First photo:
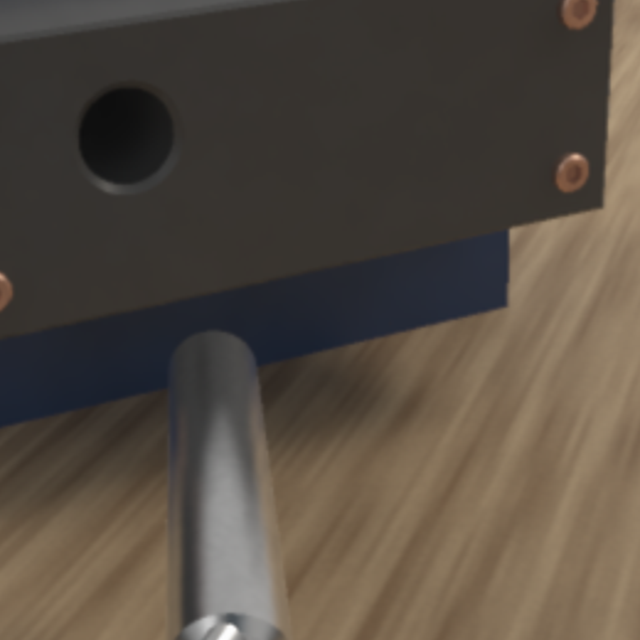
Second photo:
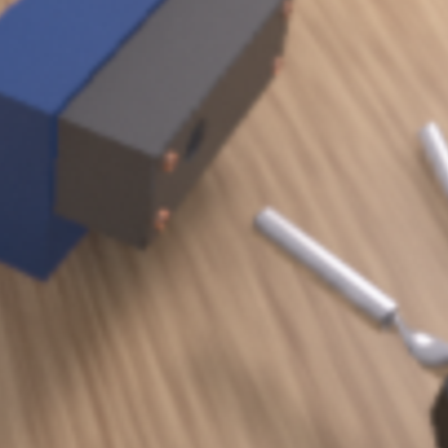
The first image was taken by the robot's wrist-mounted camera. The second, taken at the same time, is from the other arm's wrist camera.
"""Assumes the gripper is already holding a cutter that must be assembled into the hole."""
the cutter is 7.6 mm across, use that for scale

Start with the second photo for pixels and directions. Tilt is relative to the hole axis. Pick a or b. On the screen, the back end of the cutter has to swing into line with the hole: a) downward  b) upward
b
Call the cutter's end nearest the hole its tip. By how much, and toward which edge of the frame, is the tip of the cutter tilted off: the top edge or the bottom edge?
13° toward the top edge
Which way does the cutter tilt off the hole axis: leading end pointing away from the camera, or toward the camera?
away
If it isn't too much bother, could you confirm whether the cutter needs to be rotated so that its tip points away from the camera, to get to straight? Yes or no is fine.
No
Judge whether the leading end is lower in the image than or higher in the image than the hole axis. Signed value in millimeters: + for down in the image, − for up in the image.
11.3
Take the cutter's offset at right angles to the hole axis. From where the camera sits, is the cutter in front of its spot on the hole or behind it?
behind
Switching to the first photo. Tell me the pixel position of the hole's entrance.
(129, 138)
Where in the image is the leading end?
(212, 366)
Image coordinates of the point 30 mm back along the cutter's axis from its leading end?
(225, 580)
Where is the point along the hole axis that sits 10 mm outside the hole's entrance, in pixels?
(161, 165)
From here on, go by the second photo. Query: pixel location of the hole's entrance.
(196, 139)
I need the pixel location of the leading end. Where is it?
(259, 220)
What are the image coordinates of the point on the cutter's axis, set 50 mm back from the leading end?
(430, 352)
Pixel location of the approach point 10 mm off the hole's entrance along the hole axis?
(237, 156)
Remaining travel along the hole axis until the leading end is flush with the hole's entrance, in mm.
17.7 mm
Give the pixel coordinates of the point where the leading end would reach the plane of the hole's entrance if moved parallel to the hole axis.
(189, 190)
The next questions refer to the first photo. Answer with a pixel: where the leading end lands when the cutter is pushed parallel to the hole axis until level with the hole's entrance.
(151, 296)
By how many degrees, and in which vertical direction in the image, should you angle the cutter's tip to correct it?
2° down
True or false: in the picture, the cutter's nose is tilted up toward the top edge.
True
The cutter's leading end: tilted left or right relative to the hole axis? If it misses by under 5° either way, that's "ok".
right
